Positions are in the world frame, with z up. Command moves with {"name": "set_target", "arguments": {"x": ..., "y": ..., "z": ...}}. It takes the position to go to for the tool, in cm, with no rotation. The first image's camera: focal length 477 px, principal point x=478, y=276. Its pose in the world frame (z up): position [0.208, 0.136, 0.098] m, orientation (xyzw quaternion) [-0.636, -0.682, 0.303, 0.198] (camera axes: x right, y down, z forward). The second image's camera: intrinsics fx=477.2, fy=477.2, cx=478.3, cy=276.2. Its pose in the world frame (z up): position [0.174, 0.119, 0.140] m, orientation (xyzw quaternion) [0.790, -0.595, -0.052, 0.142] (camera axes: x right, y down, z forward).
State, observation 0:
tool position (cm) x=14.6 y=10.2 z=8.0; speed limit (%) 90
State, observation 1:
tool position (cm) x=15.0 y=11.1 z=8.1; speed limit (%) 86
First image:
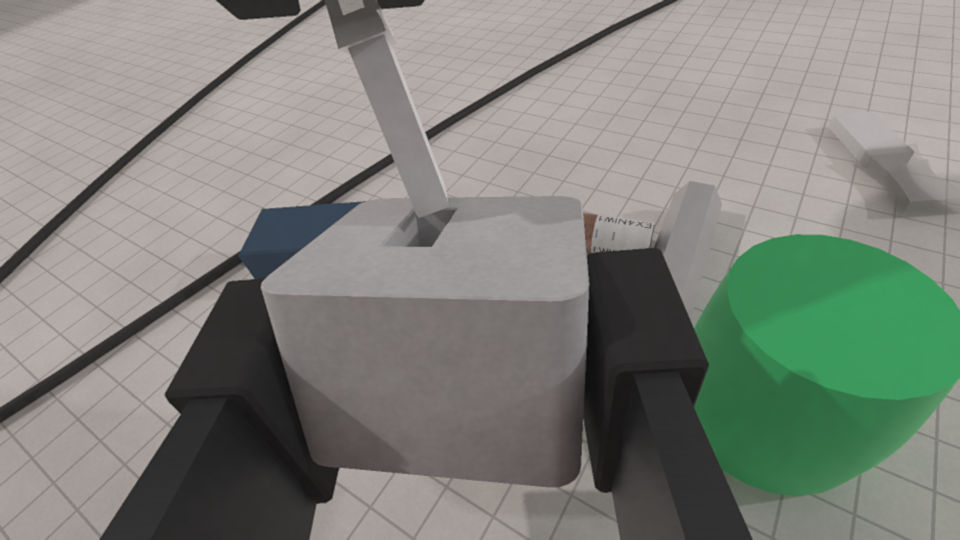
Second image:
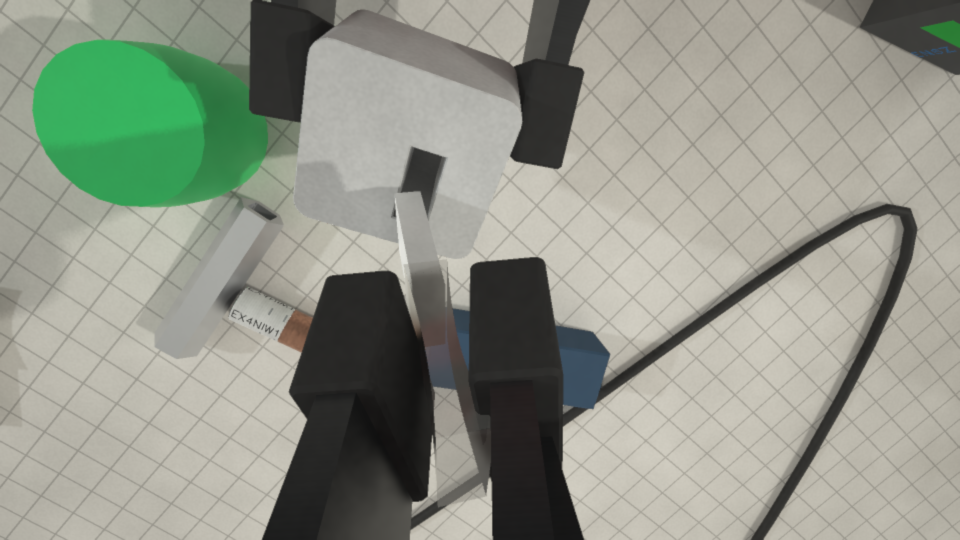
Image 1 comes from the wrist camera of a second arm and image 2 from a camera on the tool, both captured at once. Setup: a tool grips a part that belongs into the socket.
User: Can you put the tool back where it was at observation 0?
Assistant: {"name": "set_target", "arguments": {"x": 14.6, "y": 10.2, "z": 8.0}}
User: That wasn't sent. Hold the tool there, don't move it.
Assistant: {"name": "set_target", "arguments": {"x": 15.0, "y": 11.1, "z": 8.1}}
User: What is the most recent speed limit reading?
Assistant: 86%
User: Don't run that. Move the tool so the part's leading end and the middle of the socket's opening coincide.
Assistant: {"name": "set_target", "arguments": {"x": 15.6, "y": 11.1, "z": 8.2}}
